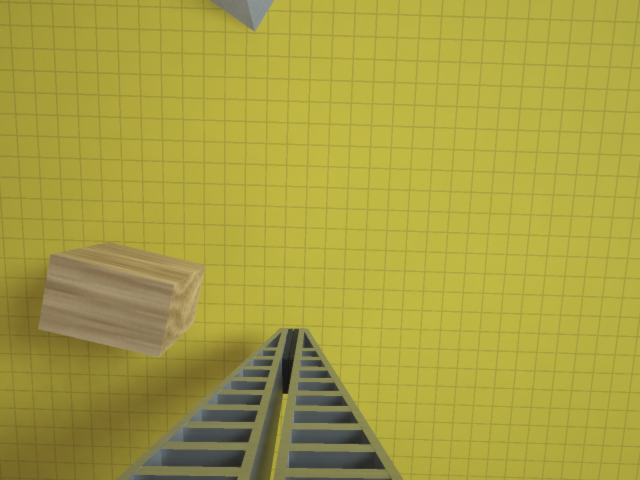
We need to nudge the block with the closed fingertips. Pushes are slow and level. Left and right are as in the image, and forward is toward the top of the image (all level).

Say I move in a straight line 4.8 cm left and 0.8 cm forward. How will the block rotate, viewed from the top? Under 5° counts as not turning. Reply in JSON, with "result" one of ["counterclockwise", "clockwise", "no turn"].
{"result": "clockwise"}

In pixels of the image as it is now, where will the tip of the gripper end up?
(168, 322)

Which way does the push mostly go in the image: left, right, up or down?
left

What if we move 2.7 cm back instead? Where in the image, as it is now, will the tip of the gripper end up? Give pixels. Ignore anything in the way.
(294, 409)

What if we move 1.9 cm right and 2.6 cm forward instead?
(344, 276)

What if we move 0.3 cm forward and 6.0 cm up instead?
(273, 438)

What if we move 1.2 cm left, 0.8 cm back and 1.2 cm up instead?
(256, 377)

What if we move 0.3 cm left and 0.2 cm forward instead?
(286, 339)
